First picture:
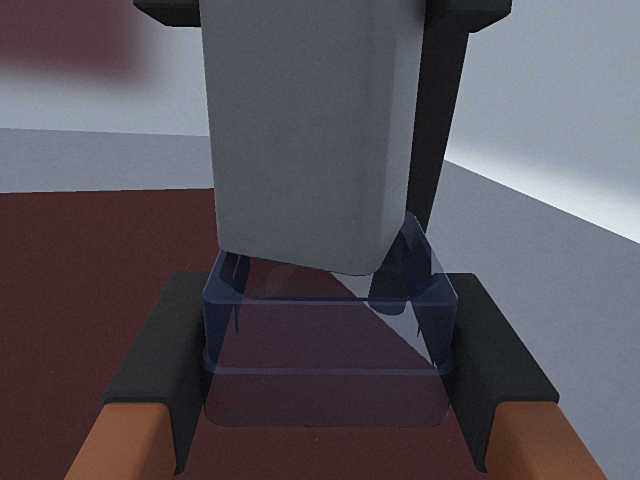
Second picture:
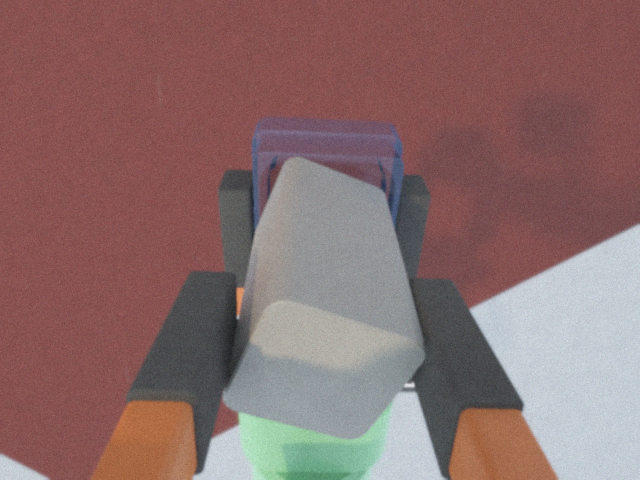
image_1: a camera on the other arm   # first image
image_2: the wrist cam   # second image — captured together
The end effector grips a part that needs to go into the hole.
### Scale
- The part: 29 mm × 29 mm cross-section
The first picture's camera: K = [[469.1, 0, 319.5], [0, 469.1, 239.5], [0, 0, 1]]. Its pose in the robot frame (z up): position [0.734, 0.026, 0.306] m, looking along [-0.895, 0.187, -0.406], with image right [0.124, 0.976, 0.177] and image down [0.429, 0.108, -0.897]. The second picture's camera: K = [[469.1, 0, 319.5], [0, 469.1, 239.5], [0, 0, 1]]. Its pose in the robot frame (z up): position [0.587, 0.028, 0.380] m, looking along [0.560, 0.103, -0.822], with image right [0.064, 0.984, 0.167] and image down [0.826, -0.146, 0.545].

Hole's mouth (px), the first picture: (327, 245)
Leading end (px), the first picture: (317, 231)
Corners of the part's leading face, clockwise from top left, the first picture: (213, 249), (280, 198), (405, 216), (371, 279)
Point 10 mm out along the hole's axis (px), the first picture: (329, 194)
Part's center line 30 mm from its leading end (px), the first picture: (320, 63)
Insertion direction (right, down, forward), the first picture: [-0.02, 0.91, 0.42]
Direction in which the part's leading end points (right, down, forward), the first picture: [-0.02, 0.91, 0.42]
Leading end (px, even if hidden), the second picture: (318, 217)
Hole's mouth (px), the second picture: (325, 221)
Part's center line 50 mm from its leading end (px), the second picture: (320, 355)
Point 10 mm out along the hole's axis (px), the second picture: (325, 241)
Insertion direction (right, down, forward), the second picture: [-0.01, -0.55, 0.84]
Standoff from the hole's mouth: 1.7 mm
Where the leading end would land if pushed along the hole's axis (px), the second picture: (318, 213)
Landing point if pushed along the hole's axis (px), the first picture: (317, 240)

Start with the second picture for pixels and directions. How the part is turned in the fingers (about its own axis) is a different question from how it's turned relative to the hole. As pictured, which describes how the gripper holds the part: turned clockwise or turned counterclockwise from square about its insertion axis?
It's held turned clockwise from square.

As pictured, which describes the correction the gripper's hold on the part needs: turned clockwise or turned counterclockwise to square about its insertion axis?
It needs to be turned counterclockwise.

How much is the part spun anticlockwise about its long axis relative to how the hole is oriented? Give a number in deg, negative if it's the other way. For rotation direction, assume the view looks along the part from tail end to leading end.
-21

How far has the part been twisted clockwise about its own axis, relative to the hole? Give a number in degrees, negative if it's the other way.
21

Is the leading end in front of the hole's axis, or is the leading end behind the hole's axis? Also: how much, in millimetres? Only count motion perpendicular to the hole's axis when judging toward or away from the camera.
In front, 2.5 mm

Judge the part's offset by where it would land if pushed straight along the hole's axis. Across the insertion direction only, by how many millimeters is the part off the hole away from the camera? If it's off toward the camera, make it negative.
-2.5 mm

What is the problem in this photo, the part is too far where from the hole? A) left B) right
A

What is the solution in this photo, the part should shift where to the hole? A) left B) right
B

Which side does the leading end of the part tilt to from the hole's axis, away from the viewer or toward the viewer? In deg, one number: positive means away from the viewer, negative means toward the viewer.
0

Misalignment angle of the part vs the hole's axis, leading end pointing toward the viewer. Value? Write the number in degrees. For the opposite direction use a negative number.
0

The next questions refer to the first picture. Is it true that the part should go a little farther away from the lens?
No

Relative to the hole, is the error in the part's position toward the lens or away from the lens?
Away from the lens

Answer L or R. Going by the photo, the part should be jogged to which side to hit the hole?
R
